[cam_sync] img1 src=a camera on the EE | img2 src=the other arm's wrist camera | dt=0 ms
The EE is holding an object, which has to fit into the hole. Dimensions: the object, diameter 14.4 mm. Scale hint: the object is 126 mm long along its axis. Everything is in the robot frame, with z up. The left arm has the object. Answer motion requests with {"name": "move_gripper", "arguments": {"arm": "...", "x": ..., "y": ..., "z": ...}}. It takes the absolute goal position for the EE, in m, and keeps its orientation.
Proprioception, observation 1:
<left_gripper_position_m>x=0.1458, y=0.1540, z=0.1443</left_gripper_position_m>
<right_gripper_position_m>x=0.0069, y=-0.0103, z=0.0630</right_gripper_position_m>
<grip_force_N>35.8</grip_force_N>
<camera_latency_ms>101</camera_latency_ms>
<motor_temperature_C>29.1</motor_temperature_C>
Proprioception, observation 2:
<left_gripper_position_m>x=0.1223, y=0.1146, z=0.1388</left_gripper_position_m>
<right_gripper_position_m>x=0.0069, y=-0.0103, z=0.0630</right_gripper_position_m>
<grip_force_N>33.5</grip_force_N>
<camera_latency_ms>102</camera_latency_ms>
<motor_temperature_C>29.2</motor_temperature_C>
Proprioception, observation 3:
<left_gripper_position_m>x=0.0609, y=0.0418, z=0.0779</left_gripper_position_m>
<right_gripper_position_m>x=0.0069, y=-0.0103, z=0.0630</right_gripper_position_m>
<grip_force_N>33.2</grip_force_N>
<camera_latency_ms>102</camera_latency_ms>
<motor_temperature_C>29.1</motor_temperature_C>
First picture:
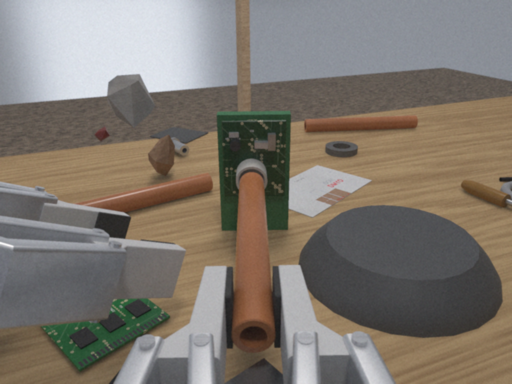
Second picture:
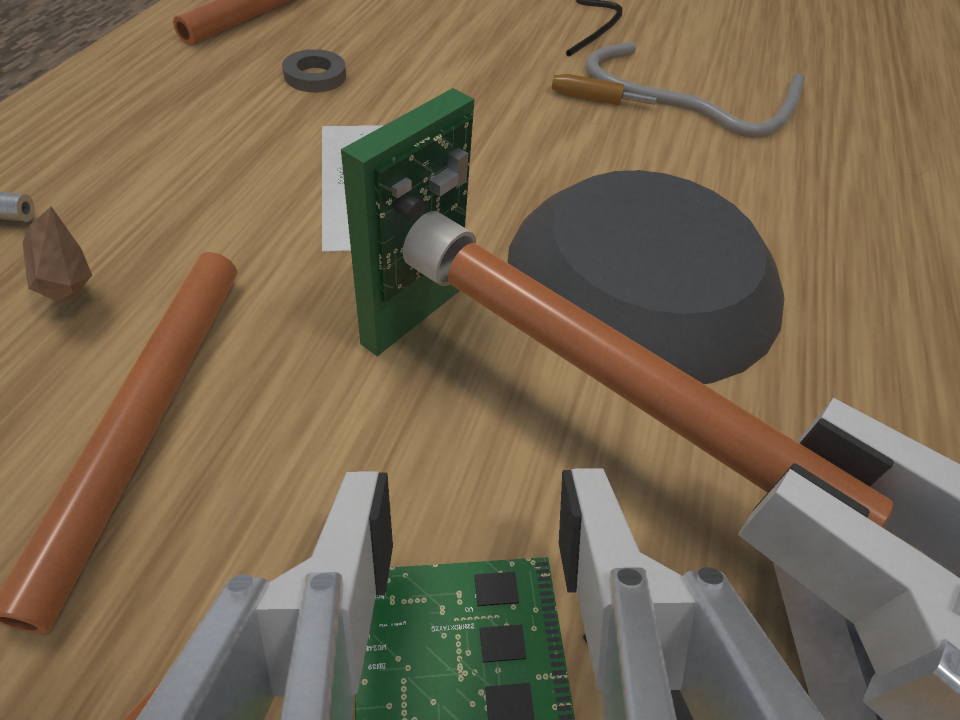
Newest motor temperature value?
29.1 C

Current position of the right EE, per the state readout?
x=0.0069, y=-0.0103, z=0.0630
